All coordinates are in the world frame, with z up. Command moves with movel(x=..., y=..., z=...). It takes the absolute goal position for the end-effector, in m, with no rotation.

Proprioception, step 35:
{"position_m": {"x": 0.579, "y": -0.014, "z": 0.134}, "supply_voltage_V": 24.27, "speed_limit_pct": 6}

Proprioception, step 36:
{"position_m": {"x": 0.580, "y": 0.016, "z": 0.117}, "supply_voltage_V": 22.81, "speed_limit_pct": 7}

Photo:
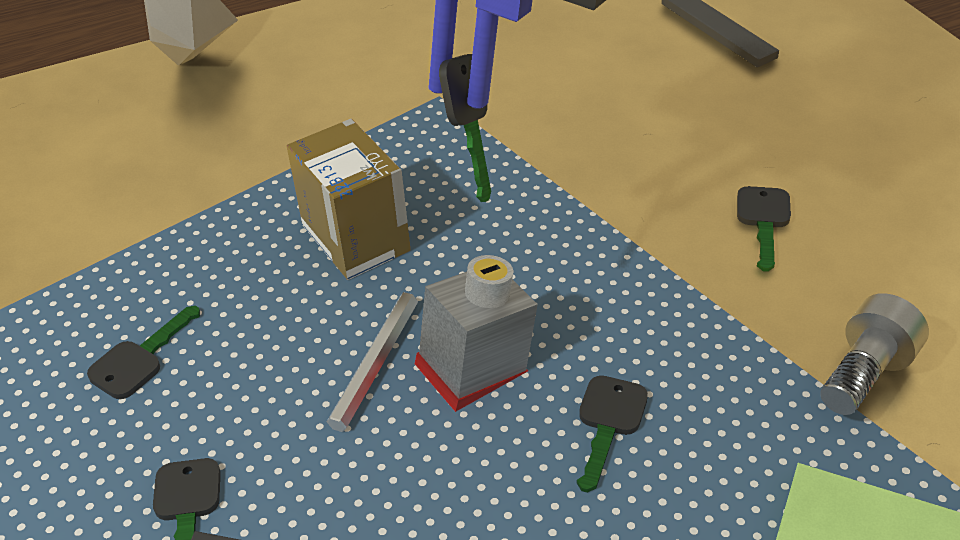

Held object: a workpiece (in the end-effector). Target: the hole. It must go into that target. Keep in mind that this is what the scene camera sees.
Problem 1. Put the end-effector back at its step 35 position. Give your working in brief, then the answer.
Now at {"x": 0.580, "y": 0.016, "z": 0.117}
Move by {"x": -0.001, "y": -0.030, "z": 0.017}
x: 0.580 - 0.001 = 0.579
y: 0.016 - 0.030 = -0.014
z: 0.117 + 0.017 = 0.134
So: movel(x=0.579, y=-0.014, z=0.134)
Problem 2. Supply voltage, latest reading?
22.81 V
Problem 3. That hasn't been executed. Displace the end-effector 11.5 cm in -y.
movel(x=0.580, y=-0.099, z=0.117)
